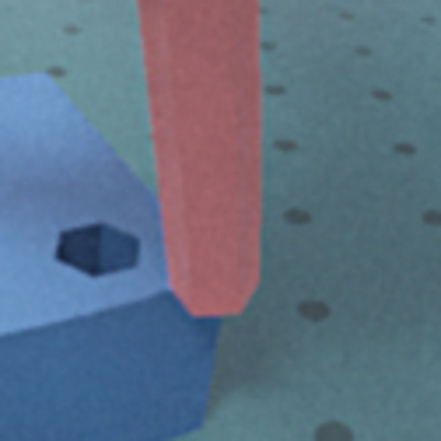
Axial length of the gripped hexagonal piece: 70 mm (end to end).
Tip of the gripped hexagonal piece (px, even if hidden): (214, 286)
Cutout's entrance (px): (97, 248)
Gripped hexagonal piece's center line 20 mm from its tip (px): (209, 185)
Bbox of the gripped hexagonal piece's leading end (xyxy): [178, 259, 251, 314]
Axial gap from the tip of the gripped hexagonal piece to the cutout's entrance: 2 mm
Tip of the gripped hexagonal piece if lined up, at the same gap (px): (98, 240)
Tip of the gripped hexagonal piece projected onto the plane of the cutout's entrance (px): (213, 295)
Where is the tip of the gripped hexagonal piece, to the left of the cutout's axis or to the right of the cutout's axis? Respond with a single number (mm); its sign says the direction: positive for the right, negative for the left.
+16
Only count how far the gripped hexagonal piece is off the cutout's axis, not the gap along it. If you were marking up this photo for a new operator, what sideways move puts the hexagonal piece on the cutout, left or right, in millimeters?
Left, 16 mm
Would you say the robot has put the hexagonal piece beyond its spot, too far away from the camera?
No
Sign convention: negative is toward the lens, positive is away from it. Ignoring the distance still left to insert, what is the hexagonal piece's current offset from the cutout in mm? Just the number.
-8
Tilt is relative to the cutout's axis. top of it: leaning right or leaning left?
left
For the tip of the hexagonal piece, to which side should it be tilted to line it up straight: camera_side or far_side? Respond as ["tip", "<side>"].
["tip", "camera_side"]
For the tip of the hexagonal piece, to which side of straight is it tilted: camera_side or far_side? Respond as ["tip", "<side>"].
["tip", "far_side"]
